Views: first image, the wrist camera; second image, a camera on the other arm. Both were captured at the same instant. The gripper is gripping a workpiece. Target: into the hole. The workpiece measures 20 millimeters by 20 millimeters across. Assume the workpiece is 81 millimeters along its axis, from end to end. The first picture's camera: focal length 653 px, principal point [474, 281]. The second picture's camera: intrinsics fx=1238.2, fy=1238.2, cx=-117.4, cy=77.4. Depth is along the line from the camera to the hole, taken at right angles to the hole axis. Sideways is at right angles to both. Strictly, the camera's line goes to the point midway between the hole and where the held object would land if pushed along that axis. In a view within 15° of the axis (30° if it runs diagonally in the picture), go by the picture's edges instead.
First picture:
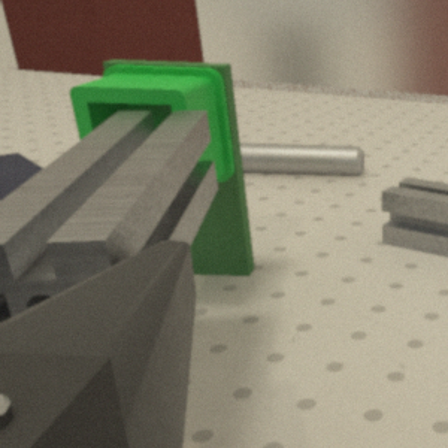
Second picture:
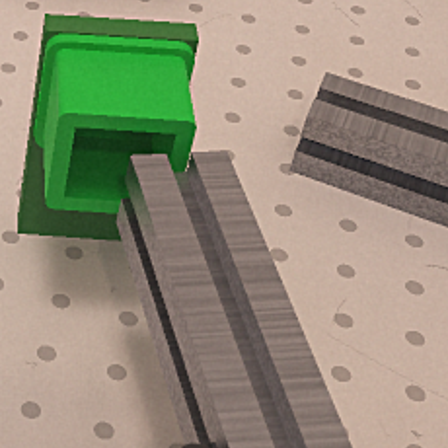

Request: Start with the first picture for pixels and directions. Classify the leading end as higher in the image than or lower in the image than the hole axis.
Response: lower
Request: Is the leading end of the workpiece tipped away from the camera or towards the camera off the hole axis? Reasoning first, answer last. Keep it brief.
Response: Leading end at [170, 151]
50 mm back along its center line: [109, 226]
If it were straight, that would be at [60, 221]
The difference has a component of 32.7 px towards the camera
At about 4.91 px/mm, that's 32.7 / 4.91 = 6.7 mm
Its back end leans asin(6.7 / 50) = 8° that way, so its leading end points away from the camera
Answer: away
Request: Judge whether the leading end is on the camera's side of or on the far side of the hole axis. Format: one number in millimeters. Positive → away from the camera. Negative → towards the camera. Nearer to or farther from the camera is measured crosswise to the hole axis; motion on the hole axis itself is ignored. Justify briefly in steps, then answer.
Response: The first picture: leading end at [170, 151], hole at [136, 144]
The second picture: leading end at [170, 187], hole at [118, 166]
Let g be the gap along the axis, d the offset away from the first picture's camera, and s the offset downward in the first picture
s ≈ 5.4 mm
In the first picture it looks -5.6 mm out along the axis: 0.48 g + 0.88 d - 0.03 s = -5.6
In the second picture it looks 5.1 mm out along the axis: 0.7 g + 0.22 d + 0.68 s = 5.1
Solving: g = 4.8 mm, d = -8.8 mm
Answer: -8.8
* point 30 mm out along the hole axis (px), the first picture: [74, 178]
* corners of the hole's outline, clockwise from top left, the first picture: [86, 102], [170, 104], [183, 184], [103, 182]
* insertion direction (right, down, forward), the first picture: [-0.02, -0.43, 0.90]
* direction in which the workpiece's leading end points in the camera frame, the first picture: [-0.19, -0.45, 0.87]
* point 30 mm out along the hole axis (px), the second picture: [129, 274]
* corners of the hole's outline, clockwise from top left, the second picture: [75, 127], [176, 134], [159, 204], [63, 197]
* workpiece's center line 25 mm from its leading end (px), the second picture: [204, 281]
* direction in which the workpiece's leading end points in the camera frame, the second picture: [-0.09, -0.66, 0.75]
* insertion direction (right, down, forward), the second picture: [0.08, -0.64, 0.76]
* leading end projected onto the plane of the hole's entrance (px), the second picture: [167, 170]
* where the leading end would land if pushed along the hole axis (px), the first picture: [177, 146]
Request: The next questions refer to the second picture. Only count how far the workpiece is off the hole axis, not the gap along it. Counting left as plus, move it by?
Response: 10.1 mm
